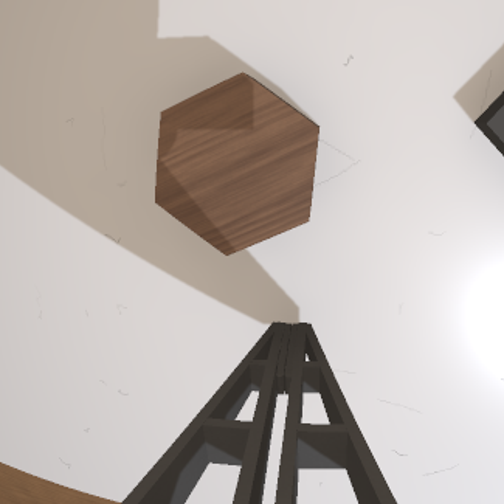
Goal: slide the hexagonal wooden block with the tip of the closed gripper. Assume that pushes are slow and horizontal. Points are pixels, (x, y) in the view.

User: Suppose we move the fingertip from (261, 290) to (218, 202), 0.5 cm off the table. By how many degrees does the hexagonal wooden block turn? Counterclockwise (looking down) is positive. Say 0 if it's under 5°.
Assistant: -22
